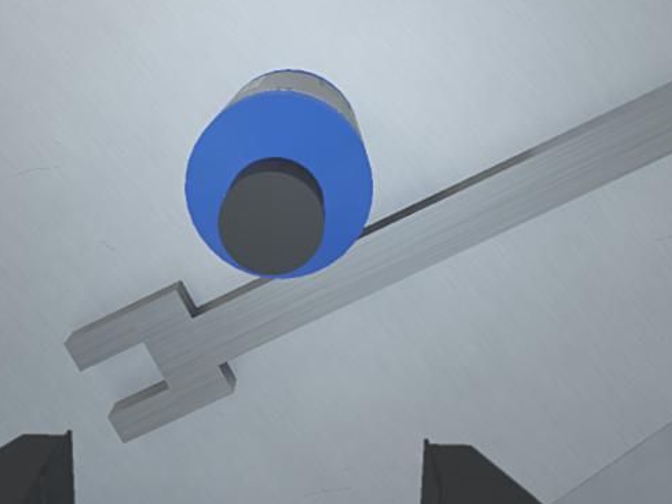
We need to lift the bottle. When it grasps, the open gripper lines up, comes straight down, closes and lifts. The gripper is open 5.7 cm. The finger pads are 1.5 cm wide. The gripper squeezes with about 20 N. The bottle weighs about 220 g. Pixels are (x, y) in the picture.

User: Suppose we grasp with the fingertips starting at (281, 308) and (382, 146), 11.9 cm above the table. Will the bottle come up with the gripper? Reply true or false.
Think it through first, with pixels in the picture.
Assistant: Way in: clear.
The fingers overlap it by 2.6 cm from their tips.
They meet a corner or a slope.
That's too steep for friction to hold.
Answer: false
